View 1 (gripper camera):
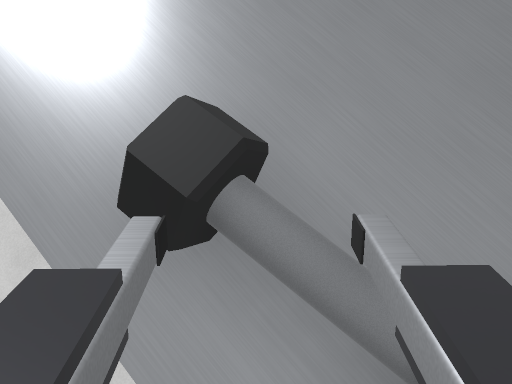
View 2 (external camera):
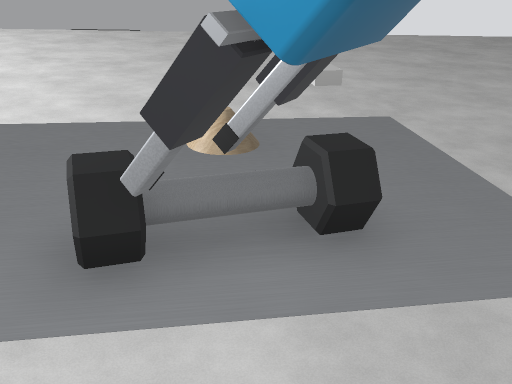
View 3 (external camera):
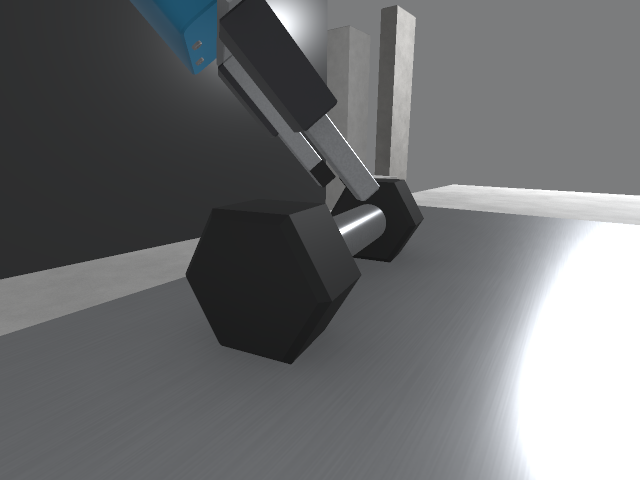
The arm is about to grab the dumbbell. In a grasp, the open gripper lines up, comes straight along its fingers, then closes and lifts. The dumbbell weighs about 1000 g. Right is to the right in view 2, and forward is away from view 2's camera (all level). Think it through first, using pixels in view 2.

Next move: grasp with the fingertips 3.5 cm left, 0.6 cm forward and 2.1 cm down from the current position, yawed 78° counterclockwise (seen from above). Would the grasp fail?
Open fingertips: (92, 176) and (157, 209)
Their height above the table: 3.1 cm
Way in: clear.
The fingers overlap it by 2.0 cm from their tips.
They meet a corner or a slope.
That's too steep for friction to hold.
Answer: Yes.
